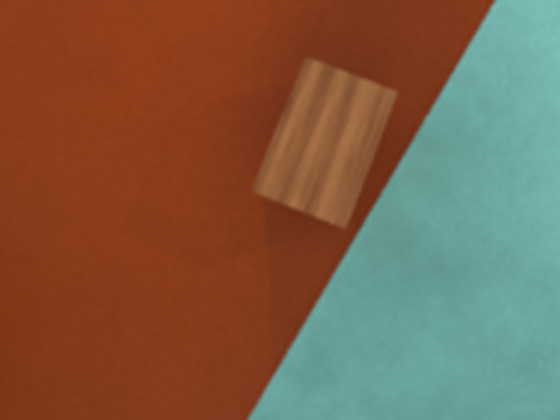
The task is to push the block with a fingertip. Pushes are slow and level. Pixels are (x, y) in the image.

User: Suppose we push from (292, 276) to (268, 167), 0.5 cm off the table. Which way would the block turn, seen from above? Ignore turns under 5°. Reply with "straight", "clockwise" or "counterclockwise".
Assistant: clockwise
